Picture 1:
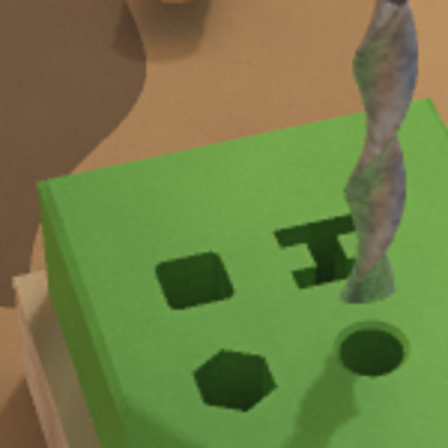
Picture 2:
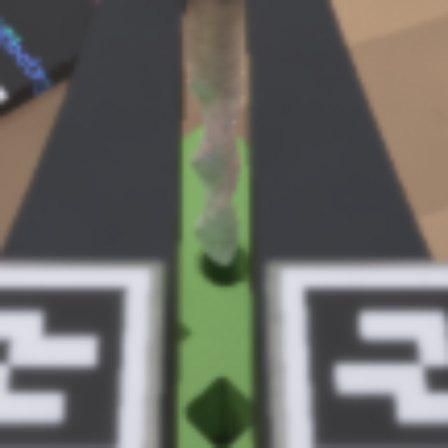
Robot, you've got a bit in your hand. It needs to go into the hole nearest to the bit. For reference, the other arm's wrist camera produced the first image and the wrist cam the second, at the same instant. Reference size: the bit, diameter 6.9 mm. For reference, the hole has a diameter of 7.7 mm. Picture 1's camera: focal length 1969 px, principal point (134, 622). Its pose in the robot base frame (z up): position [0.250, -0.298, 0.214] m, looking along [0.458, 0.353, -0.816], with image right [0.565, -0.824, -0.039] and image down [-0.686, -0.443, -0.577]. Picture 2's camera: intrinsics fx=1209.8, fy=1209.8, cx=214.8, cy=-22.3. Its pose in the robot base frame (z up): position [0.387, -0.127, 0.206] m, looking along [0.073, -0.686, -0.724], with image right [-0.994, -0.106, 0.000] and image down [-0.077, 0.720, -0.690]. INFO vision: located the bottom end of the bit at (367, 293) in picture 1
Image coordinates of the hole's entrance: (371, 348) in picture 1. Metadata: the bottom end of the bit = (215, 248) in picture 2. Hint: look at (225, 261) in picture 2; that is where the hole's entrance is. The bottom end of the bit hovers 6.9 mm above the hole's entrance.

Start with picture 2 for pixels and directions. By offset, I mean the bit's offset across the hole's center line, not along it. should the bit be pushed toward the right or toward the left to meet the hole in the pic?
toward the right

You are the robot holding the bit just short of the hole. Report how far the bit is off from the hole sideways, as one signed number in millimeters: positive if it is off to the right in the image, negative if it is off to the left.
-1.6 mm

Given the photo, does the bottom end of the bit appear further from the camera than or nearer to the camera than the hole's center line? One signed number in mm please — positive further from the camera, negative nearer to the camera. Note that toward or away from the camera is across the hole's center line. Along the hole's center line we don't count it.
-1.8

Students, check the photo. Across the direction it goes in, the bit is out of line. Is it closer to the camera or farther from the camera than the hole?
Closer

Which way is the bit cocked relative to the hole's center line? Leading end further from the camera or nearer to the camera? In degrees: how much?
0.0°

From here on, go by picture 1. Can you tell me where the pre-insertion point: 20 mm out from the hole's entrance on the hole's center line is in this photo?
(382, 222)

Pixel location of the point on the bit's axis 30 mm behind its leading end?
(383, 87)

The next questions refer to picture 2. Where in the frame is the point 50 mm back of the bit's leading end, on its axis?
(215, 28)

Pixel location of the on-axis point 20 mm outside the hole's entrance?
(226, 188)

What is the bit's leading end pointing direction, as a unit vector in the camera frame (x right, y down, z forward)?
[0.00, 0.69, 0.72]

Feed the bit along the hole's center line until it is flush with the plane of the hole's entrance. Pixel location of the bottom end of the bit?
(215, 271)

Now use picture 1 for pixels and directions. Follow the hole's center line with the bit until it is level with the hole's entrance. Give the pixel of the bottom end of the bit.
(363, 334)

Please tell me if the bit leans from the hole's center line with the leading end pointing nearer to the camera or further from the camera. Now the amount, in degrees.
0.0°

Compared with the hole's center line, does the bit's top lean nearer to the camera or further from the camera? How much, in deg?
0.0°
